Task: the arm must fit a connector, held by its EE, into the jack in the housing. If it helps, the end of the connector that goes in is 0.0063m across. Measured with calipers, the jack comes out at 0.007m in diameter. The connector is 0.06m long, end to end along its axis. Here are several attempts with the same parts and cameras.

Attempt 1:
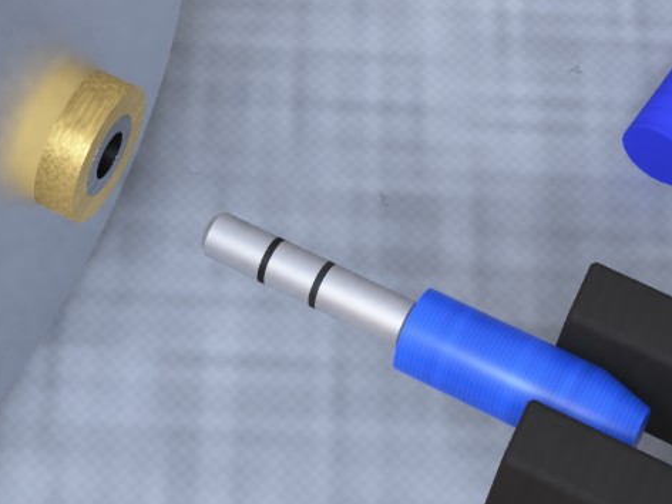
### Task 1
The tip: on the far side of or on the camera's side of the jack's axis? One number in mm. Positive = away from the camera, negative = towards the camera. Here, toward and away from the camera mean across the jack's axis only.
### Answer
-1.5

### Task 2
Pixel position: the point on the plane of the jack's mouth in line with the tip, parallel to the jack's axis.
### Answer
[95, 176]

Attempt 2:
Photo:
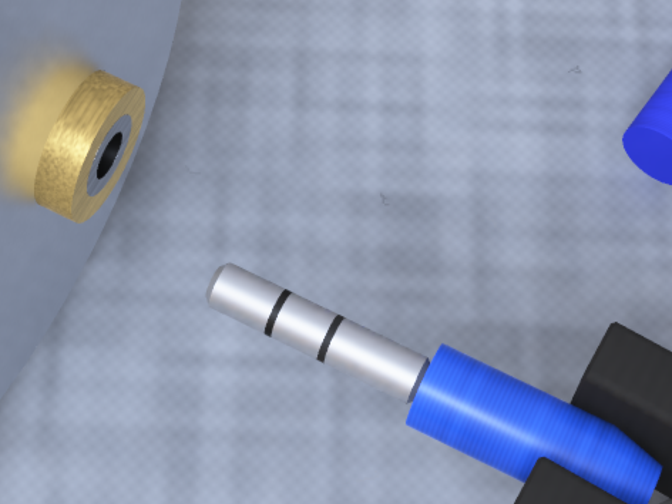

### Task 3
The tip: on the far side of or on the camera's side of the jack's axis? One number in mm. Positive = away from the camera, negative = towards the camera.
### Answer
-3.4

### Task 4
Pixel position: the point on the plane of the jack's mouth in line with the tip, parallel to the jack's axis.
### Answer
[73, 213]

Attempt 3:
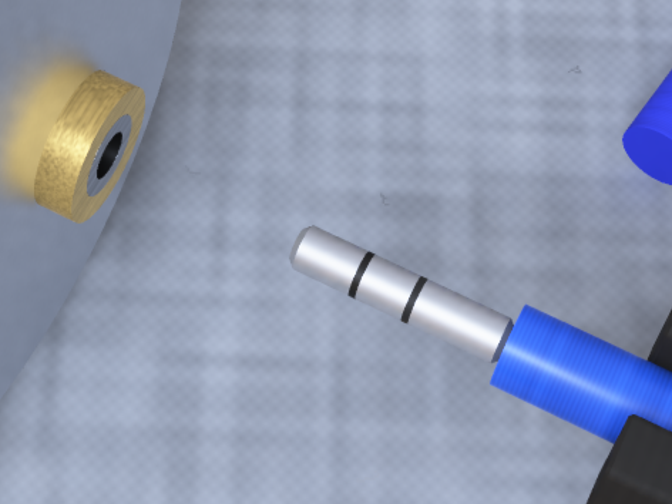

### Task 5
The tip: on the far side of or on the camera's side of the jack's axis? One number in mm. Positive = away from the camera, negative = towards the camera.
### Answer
0.0

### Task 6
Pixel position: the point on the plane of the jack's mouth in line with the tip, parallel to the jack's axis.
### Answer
[109, 155]

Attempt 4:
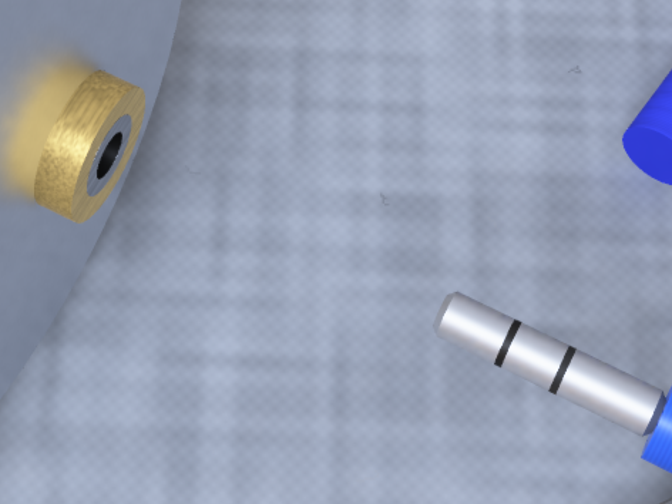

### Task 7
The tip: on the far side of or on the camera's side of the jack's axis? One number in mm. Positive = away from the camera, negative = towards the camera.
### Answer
+0.2

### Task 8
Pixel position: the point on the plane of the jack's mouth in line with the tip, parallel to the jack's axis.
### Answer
[110, 154]

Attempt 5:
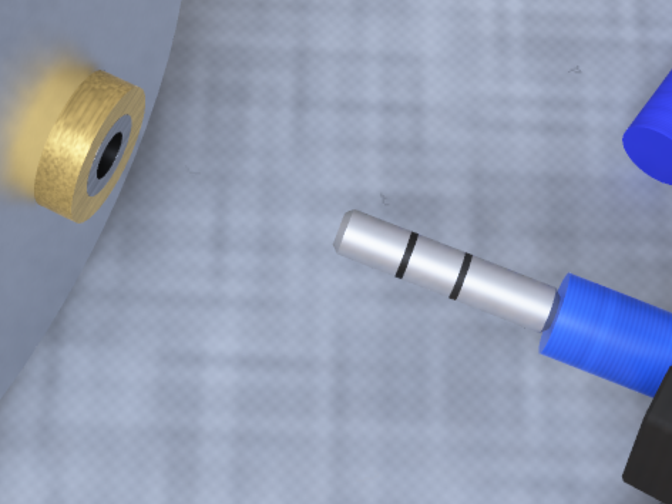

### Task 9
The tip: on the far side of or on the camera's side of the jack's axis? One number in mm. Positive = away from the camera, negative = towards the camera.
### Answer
+1.9

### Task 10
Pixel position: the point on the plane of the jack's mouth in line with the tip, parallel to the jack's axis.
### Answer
[126, 129]

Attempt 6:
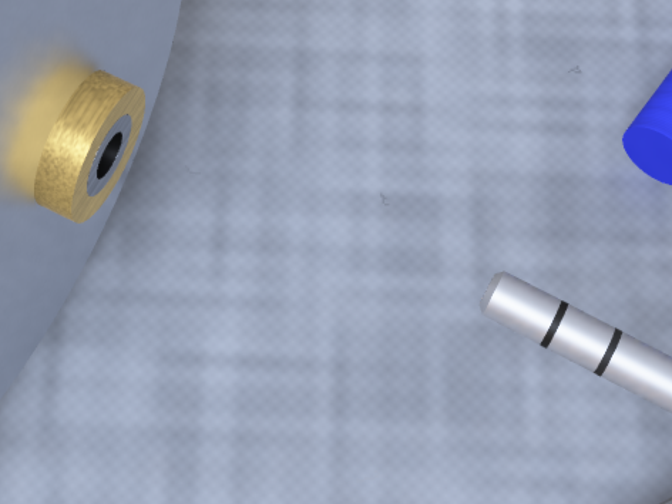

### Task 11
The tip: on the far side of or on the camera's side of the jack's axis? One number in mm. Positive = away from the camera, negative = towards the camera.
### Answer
+0.9

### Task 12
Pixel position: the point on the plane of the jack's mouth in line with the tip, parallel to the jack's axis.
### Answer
[127, 121]

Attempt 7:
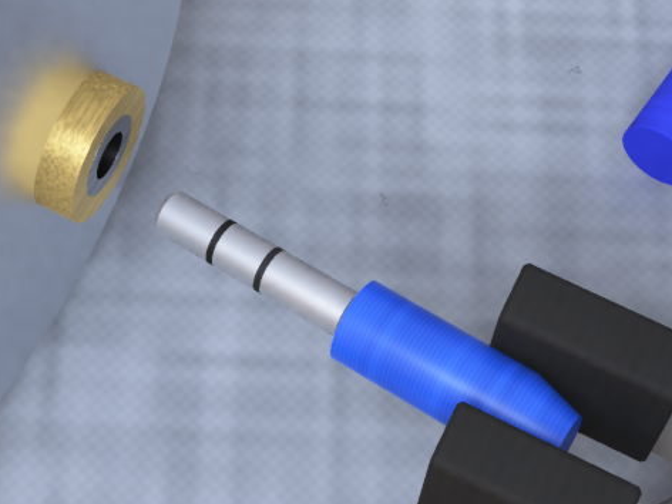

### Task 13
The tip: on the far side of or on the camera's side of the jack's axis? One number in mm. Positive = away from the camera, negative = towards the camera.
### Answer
-1.4

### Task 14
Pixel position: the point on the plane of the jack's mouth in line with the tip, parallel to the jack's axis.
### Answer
[96, 176]

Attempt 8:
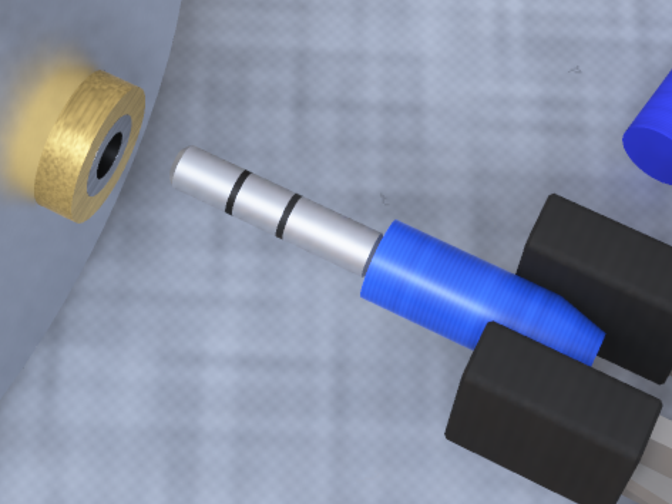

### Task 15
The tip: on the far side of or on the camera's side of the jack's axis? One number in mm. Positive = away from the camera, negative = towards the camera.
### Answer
+1.7

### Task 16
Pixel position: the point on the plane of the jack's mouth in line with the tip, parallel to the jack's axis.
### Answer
[121, 137]
